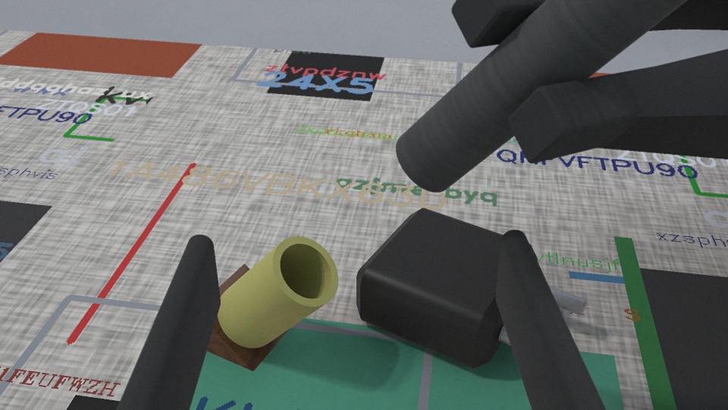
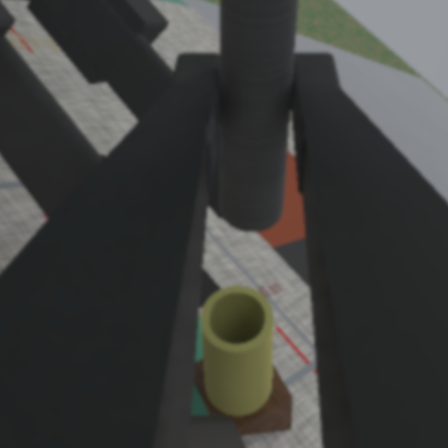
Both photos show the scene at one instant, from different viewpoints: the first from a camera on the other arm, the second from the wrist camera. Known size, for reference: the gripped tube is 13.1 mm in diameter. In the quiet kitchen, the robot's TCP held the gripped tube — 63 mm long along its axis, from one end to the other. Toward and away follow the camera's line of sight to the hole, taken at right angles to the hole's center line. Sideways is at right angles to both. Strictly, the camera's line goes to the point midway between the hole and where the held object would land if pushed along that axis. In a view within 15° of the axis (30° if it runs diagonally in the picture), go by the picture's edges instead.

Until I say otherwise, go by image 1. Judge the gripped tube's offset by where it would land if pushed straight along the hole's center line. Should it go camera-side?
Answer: Yes.
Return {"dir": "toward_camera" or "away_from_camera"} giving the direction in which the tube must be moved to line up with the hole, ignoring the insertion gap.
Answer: {"dir": "toward_camera"}
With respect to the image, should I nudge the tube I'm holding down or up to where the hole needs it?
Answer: down
